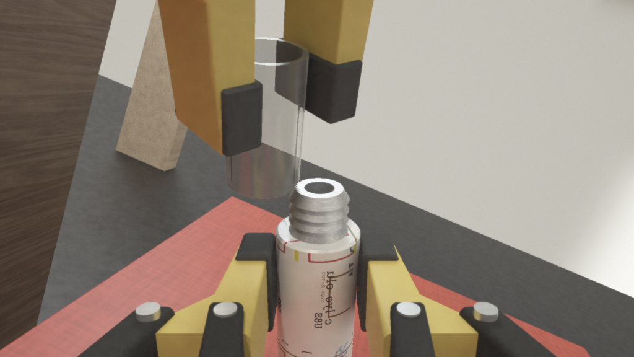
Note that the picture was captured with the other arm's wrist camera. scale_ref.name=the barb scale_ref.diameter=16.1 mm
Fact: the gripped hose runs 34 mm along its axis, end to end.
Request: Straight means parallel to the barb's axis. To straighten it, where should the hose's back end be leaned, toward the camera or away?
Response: It should be leaned away from the camera.
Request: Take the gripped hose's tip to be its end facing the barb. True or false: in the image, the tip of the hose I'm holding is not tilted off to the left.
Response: False
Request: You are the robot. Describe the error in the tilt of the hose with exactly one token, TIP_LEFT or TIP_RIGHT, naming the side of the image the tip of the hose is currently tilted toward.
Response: TIP_LEFT
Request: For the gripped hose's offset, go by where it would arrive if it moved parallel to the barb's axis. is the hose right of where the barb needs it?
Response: no
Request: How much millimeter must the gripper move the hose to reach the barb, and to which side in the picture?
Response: 14.7 mm to the right
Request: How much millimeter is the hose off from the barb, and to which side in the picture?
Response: 14.7 mm to the left
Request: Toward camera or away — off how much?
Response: 1.9 mm away from the camera.
